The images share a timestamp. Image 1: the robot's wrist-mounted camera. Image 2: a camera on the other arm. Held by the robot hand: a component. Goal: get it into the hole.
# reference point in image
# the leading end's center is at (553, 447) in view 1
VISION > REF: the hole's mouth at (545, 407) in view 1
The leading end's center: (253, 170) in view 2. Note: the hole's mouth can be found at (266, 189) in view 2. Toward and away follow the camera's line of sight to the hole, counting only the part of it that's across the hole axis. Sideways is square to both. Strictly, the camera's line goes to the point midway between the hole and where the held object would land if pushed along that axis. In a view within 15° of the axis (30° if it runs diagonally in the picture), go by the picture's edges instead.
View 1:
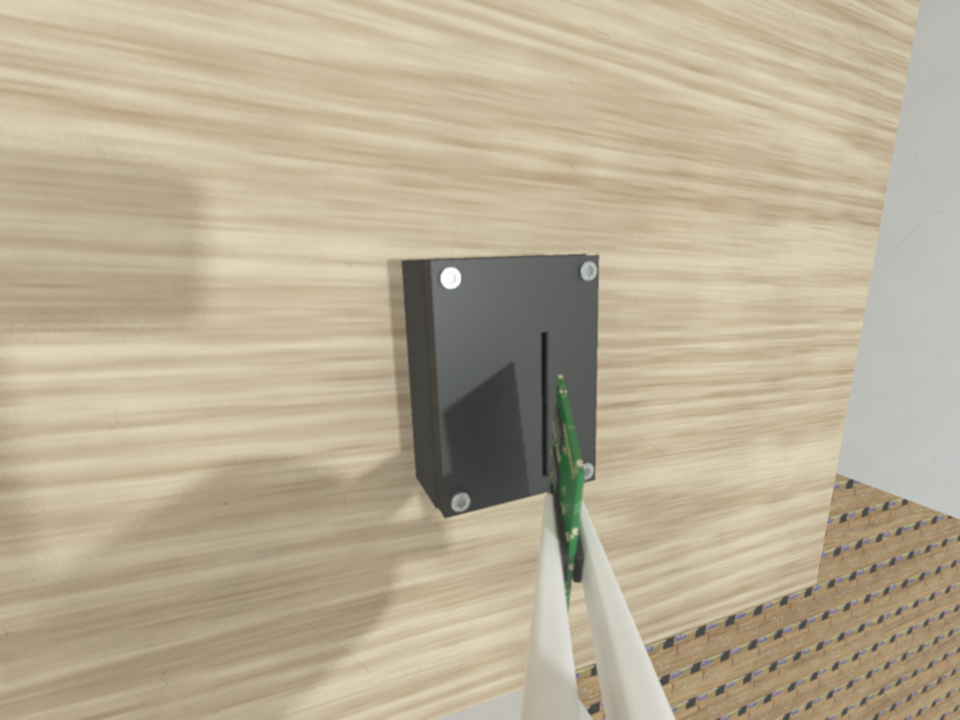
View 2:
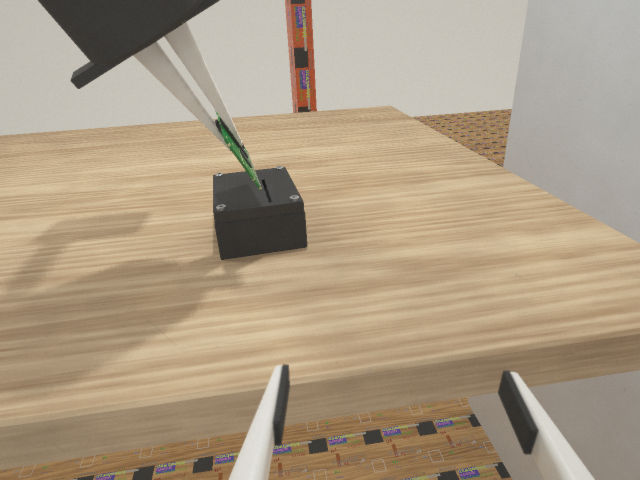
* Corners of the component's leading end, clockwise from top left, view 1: (556, 375), (562, 376), (551, 507), (546, 507)
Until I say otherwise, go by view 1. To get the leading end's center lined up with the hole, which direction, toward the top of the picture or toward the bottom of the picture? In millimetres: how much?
Up, 10.0 mm
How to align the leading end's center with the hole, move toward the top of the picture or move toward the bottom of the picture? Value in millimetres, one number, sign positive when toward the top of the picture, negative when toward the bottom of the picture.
10.0
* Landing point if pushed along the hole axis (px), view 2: (256, 193)
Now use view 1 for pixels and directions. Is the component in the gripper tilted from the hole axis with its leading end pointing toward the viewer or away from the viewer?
Away
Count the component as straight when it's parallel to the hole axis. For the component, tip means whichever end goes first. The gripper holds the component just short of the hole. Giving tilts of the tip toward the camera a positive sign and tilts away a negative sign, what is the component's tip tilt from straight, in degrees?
-13°
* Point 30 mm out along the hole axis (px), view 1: (596, 434)
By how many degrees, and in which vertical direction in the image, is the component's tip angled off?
27° up
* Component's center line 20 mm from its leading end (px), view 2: (239, 149)
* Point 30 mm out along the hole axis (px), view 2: (261, 150)
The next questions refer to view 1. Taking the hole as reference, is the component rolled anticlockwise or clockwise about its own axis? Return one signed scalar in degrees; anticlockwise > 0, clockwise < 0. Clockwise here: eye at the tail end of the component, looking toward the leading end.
1
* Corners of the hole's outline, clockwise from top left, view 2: (261, 179), (263, 178), (271, 201), (269, 202)
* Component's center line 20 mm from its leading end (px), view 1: (560, 491)
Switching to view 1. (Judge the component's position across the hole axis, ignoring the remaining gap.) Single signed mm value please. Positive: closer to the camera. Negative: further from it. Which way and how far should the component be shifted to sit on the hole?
-2.3
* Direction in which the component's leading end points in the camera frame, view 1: [0.04, -0.44, 0.89]
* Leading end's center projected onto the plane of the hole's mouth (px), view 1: (526, 428)
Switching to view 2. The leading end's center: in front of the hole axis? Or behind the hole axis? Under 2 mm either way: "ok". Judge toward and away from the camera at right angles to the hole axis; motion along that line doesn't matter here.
In front
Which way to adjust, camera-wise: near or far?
Far.
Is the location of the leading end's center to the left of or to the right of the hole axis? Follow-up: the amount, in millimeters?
Left, 7.3 mm
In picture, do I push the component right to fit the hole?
Yes
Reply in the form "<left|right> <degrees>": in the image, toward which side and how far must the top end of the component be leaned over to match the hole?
right 24
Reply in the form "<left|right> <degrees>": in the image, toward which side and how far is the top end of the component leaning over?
left 24
